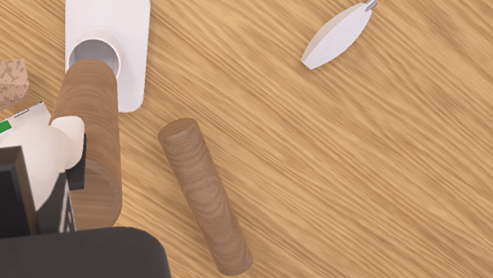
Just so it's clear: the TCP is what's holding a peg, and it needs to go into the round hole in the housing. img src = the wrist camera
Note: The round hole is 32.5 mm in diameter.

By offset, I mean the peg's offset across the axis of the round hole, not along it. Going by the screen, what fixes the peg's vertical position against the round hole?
Bring it higher
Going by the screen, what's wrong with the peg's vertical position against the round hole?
It's low
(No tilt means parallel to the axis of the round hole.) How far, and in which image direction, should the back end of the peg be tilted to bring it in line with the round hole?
3° to the left
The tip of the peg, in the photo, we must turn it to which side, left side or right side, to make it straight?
right
